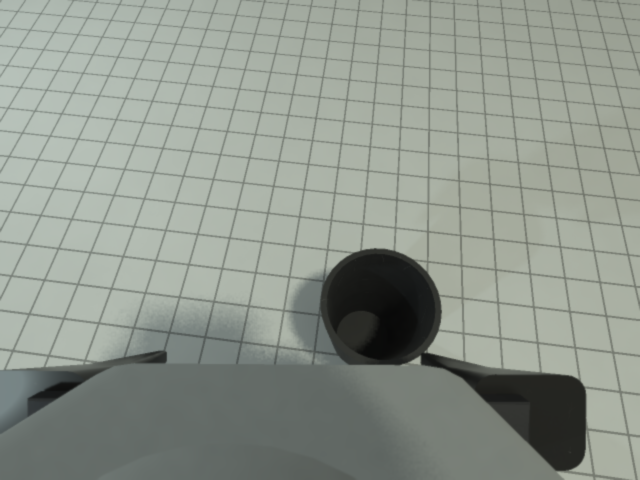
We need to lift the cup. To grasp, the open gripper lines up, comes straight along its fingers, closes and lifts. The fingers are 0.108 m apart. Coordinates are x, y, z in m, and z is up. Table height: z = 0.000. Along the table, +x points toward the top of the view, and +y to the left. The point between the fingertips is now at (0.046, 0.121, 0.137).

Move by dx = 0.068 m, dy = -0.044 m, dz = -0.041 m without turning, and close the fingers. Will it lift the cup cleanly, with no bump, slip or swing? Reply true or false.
false

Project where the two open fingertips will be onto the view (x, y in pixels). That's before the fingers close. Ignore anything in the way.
(284, 248) and (464, 250)
